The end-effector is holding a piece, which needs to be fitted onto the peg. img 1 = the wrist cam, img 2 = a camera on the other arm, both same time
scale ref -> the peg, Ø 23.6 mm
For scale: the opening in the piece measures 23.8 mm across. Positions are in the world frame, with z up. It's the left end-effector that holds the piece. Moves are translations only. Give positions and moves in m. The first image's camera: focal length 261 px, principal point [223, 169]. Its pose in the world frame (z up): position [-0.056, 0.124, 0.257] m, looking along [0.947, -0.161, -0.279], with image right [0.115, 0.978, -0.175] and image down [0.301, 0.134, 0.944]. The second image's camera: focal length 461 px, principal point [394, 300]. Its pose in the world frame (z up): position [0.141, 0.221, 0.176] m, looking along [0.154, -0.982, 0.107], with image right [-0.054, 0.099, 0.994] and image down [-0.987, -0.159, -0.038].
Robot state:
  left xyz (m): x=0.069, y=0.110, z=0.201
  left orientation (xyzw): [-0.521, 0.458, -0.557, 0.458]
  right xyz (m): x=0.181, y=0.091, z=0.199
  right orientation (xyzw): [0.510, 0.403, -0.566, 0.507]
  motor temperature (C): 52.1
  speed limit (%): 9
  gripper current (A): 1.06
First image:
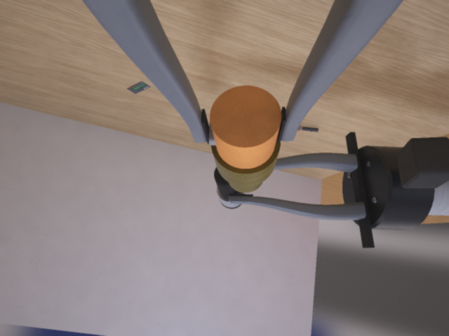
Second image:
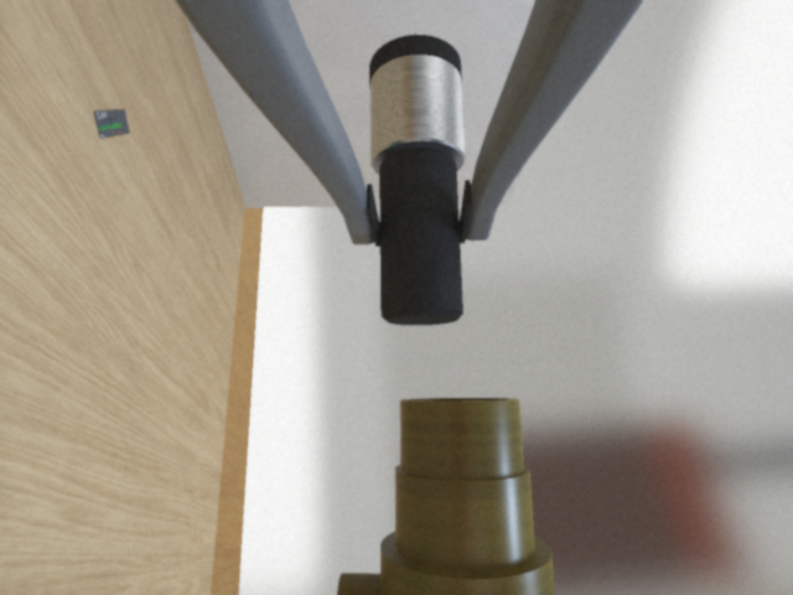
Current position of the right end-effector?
x=0.181, y=0.091, z=0.199
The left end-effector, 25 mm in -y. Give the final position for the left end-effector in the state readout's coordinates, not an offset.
x=0.069, y=0.085, z=0.201
